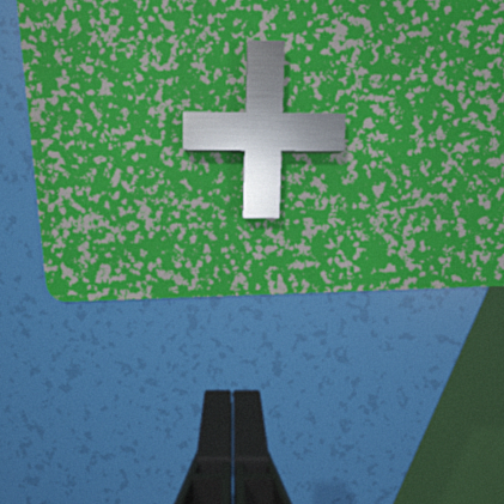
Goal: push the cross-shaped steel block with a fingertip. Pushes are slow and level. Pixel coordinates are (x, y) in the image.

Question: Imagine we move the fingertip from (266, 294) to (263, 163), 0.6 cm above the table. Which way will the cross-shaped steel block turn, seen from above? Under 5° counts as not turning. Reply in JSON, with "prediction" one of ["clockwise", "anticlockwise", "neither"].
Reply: {"prediction": "neither"}

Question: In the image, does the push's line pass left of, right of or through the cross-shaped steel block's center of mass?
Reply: Through it

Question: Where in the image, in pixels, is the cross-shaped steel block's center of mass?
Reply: (262, 133)

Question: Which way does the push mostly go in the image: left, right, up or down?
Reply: up
